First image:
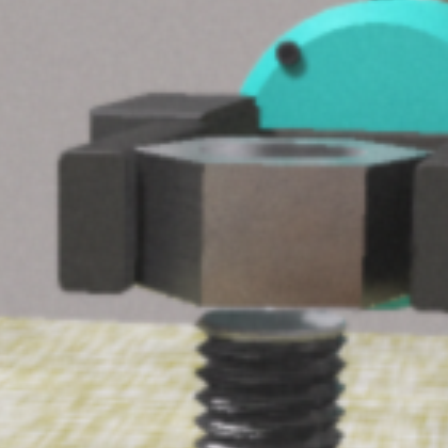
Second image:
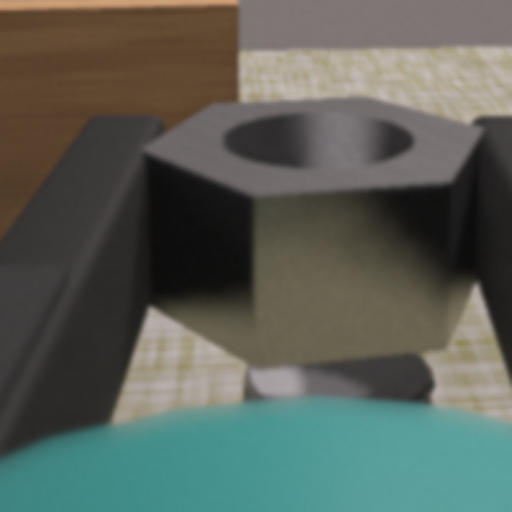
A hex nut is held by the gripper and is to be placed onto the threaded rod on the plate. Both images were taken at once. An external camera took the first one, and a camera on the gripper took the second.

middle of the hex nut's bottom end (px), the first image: (278, 287)
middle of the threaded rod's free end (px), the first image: (272, 317)
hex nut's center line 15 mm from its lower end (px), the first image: (281, 187)
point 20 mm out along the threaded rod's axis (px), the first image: (275, 188)
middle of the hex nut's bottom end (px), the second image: (317, 290)
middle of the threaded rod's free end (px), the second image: (338, 369)
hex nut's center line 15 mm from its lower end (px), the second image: (317, 179)
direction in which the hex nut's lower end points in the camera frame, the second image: [0.00, 0.99, 0.17]
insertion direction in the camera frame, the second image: [0.00, 0.99, 0.17]
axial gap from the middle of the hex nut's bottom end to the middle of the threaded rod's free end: 6 mm
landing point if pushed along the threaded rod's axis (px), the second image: (317, 334)
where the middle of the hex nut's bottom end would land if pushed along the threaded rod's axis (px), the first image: (277, 328)
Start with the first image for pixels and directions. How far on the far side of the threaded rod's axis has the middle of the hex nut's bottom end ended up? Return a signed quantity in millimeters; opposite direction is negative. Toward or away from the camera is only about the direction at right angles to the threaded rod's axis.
-9
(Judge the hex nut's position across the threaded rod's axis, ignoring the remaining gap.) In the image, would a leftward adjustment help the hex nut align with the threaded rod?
Yes
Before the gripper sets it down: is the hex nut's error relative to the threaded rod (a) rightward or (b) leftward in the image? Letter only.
a
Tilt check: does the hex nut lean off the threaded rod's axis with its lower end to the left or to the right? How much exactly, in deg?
0.0°
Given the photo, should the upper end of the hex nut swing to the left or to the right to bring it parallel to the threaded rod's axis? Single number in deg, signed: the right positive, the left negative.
0.0
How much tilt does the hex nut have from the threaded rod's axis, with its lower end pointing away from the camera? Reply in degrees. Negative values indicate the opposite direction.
0.0
